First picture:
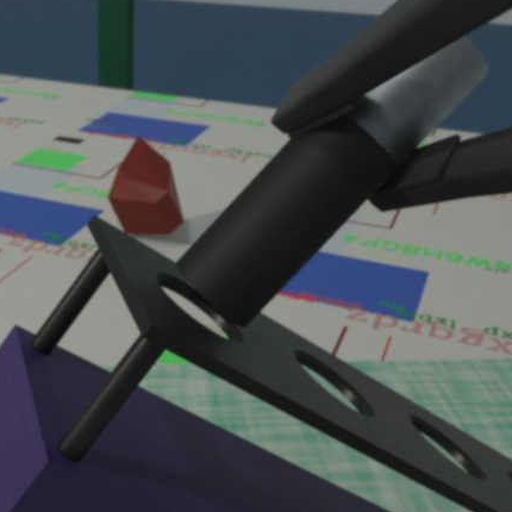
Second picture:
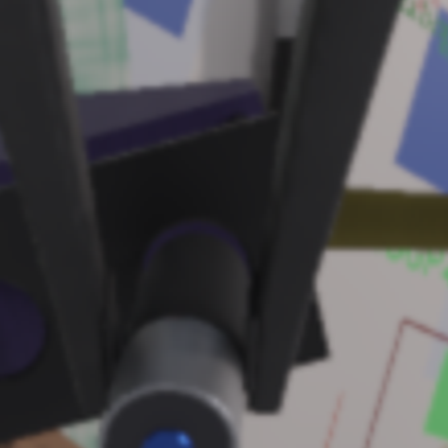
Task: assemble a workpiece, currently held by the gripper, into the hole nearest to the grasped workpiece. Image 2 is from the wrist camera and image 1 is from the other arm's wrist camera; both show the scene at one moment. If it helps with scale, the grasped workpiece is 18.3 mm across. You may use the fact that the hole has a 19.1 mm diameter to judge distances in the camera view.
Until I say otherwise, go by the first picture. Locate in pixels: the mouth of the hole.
(199, 306)
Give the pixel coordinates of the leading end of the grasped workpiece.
(209, 295)
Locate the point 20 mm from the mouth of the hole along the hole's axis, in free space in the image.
(262, 225)
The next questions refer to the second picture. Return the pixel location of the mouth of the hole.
(196, 277)
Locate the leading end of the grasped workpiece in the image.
(196, 282)
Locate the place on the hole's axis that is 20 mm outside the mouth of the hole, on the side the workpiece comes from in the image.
(204, 311)
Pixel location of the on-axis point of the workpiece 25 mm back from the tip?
(187, 334)
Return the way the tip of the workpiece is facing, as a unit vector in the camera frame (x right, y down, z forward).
[0.07, -0.46, 0.89]
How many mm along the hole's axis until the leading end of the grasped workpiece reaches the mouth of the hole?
2.8 mm
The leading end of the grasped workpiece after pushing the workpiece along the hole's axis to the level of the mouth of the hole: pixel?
(195, 277)
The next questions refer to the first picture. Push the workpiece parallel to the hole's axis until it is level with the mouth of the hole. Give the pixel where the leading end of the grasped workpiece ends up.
(200, 306)
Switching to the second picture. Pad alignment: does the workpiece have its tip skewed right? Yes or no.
yes
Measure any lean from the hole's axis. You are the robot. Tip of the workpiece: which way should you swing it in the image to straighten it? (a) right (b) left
b
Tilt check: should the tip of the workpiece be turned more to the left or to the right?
left
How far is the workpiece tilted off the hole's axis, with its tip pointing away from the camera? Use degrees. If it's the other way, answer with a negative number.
-1.2
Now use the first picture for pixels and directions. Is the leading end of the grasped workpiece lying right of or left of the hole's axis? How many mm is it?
0.2 mm right
